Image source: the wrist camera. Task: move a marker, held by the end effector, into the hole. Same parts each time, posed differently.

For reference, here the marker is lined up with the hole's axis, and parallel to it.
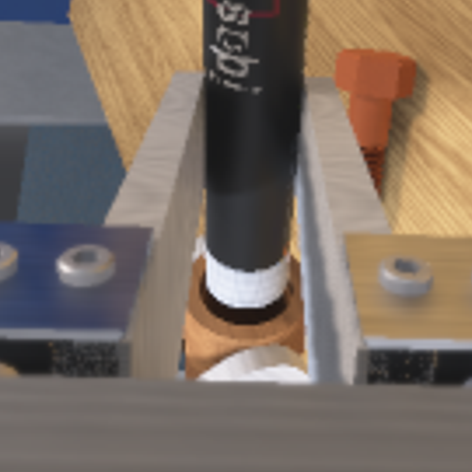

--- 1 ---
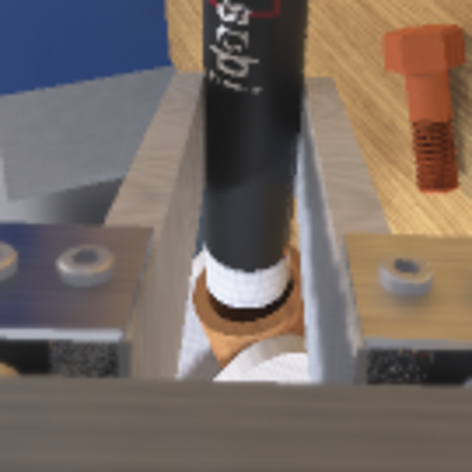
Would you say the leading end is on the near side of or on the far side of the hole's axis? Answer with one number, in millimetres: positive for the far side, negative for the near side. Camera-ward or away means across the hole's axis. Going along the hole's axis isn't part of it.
-5.3
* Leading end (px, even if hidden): [246, 278]
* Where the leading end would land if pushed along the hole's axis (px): [256, 303]
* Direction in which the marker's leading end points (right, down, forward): [-0.05, 0.80, 0.59]

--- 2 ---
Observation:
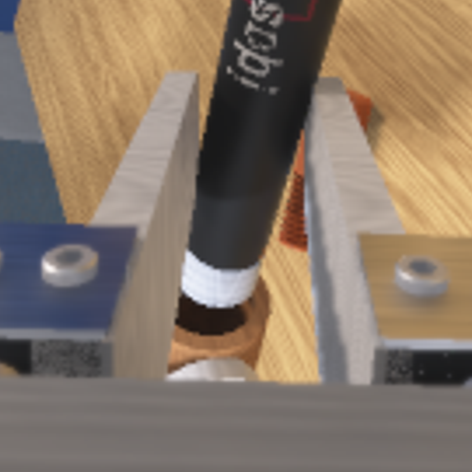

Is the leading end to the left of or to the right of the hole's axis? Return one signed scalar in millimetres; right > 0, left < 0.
0.8

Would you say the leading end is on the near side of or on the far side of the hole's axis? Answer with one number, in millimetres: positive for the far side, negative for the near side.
2.8
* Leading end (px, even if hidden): [215, 276]
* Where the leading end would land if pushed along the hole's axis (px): [213, 287]
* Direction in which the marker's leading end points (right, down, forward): [-0.21, 0.79, 0.57]

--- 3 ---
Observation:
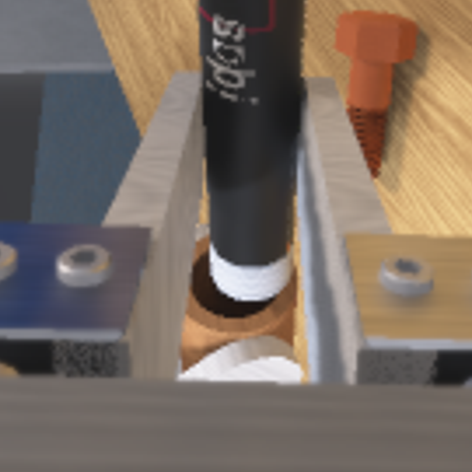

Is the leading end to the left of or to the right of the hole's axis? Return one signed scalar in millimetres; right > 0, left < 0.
3.3

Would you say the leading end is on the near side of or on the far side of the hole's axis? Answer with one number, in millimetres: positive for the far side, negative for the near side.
-0.2
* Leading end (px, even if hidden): [251, 269]
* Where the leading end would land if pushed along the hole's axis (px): [251, 278]
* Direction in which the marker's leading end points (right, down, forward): [-0.02, 0.76, 0.65]
